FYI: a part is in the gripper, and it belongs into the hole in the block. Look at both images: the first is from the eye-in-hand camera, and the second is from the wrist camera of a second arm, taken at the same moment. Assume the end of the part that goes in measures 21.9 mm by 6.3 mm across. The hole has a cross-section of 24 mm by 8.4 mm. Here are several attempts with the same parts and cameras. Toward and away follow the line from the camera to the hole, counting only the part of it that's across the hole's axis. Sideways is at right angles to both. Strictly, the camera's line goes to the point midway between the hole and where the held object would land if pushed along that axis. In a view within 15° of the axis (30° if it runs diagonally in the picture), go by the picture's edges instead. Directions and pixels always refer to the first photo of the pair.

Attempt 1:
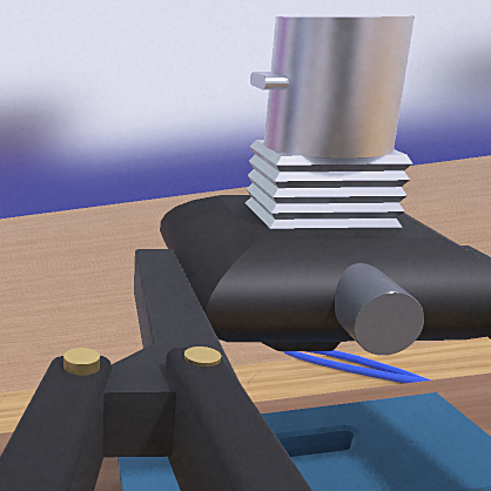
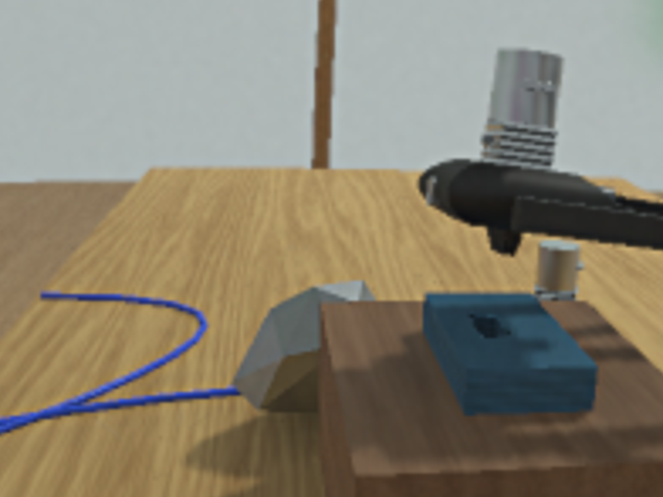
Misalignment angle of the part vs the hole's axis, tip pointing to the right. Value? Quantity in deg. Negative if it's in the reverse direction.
-8
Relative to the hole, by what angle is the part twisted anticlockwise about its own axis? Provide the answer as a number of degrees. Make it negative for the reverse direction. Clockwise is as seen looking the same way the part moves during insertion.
0
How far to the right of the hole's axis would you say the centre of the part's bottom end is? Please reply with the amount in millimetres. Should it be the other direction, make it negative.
1.4
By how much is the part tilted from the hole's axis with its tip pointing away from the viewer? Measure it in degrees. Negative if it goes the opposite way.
3

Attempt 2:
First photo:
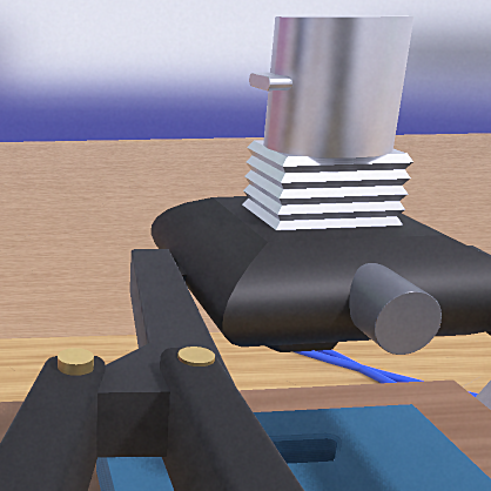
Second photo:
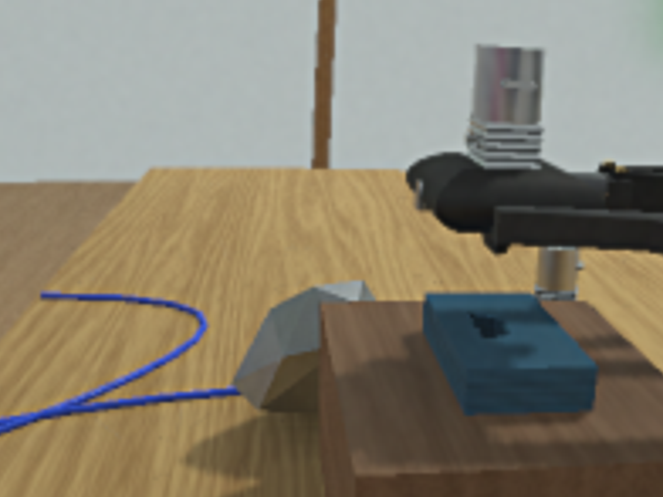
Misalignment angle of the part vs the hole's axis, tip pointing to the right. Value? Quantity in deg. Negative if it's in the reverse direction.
0
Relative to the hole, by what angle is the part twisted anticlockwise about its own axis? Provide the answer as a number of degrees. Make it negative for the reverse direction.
1
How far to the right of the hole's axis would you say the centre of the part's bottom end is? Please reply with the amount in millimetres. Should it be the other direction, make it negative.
0.5
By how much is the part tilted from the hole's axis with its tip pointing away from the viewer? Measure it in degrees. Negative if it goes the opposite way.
0

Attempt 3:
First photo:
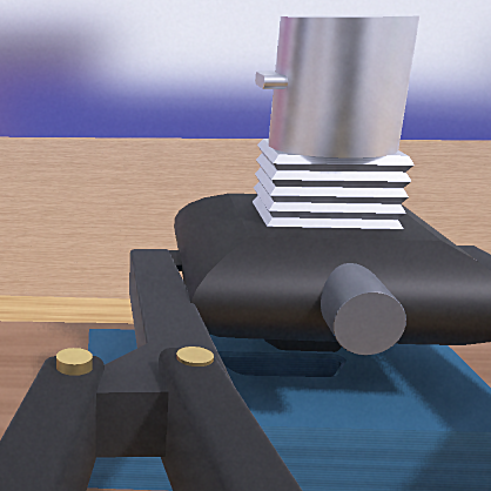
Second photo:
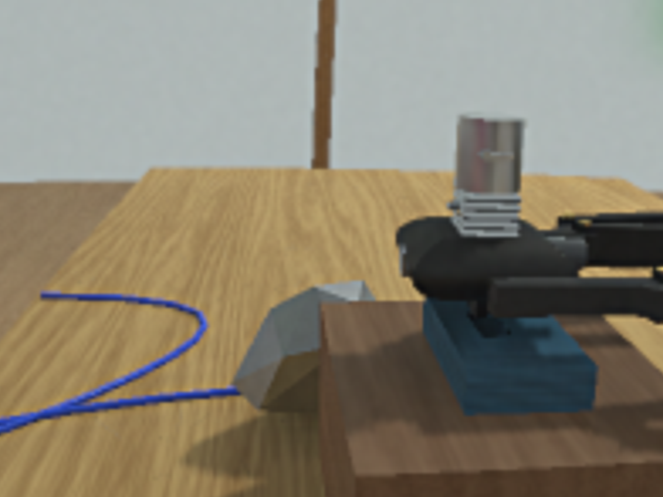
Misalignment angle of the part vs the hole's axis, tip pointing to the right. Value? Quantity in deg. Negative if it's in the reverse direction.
0
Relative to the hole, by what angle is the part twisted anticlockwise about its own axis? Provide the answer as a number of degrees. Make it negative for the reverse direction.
-2
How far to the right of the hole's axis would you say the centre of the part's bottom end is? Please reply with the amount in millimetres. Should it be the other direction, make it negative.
4.1
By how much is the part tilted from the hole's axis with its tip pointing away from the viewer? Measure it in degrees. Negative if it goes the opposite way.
0

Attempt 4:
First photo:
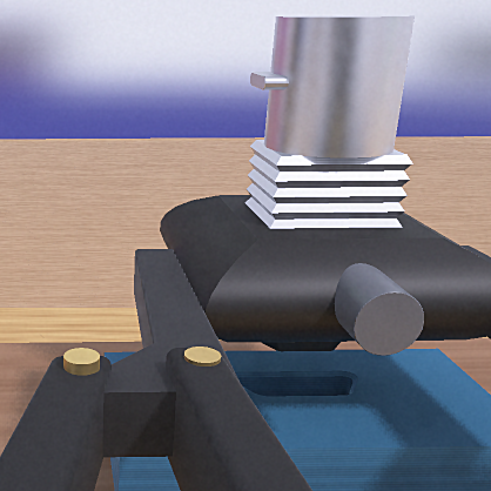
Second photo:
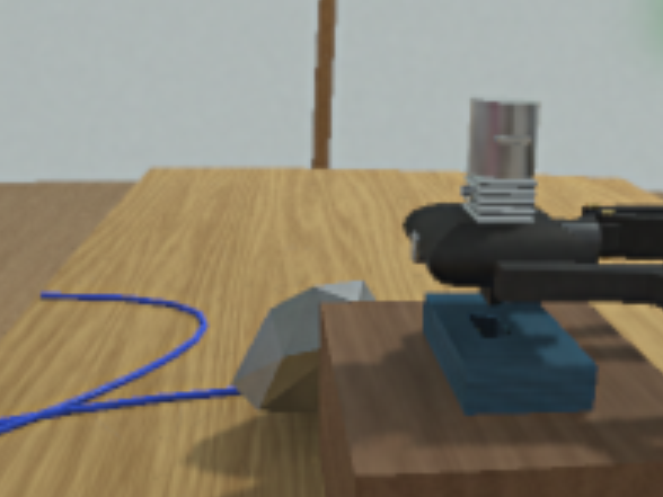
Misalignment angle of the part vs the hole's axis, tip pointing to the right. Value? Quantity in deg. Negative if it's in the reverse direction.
0
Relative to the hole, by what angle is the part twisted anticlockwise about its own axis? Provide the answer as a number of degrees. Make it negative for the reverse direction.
0
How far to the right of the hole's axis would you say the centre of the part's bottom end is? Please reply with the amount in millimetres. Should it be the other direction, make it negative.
0.0
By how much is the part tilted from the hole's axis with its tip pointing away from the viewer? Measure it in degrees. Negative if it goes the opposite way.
0

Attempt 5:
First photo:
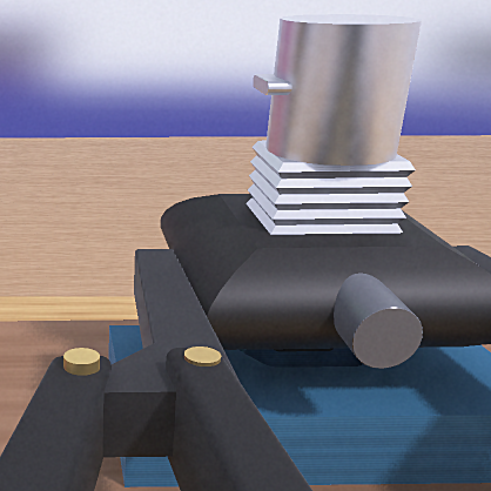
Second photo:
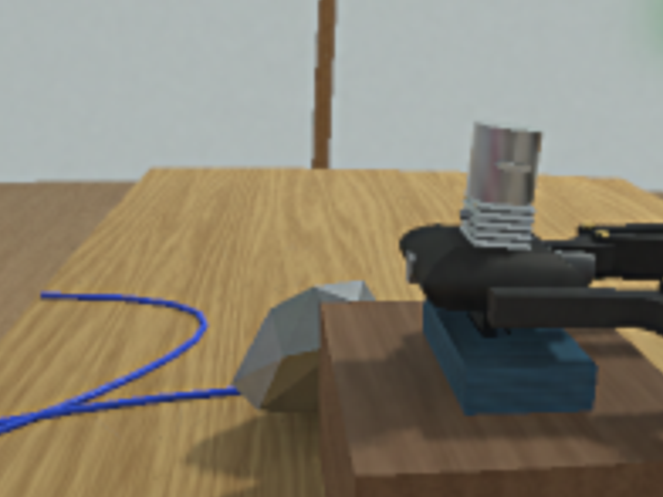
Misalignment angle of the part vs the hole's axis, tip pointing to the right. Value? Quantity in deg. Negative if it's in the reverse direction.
-1
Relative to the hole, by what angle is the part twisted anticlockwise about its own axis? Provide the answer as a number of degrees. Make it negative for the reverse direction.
0
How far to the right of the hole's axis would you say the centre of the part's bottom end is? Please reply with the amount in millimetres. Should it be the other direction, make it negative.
-1.6
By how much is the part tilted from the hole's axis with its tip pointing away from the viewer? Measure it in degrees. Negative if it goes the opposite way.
3
